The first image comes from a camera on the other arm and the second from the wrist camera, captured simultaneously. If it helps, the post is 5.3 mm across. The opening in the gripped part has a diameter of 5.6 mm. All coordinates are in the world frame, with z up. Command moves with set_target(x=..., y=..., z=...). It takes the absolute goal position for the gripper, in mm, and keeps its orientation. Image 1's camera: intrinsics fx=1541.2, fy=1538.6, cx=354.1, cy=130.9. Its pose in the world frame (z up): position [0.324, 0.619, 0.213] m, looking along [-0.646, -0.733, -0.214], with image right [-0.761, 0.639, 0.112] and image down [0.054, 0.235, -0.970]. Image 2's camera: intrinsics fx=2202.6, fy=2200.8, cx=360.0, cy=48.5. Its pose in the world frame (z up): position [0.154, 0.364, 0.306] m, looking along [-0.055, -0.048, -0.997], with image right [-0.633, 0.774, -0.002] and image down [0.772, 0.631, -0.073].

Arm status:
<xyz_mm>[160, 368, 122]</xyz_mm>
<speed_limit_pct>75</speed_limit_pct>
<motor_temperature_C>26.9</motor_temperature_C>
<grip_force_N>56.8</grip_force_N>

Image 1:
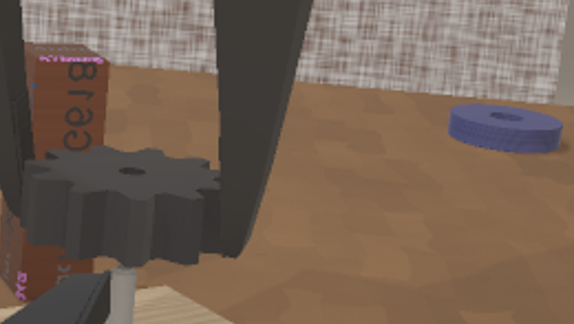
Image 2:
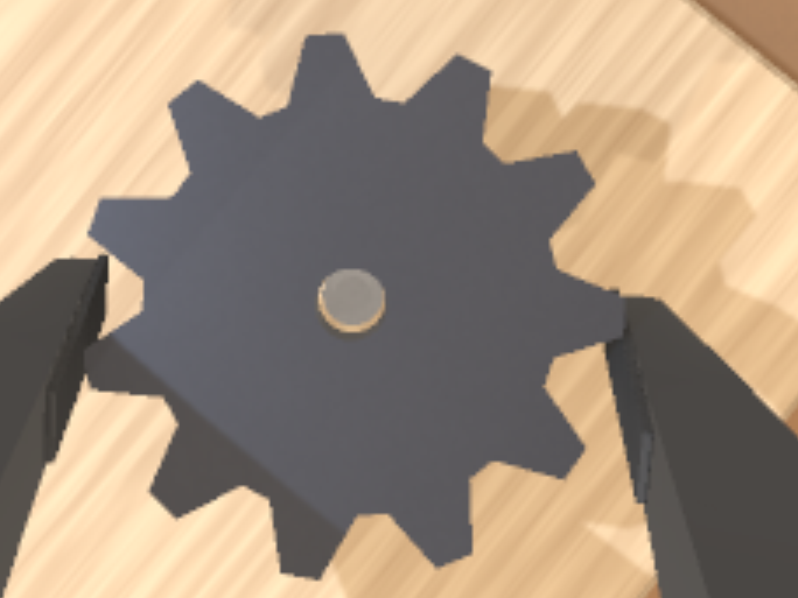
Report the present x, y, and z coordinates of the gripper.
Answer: [160, 368, 122]

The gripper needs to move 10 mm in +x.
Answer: set_target(x=170, y=368, z=122)

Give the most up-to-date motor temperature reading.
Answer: 26.9 C
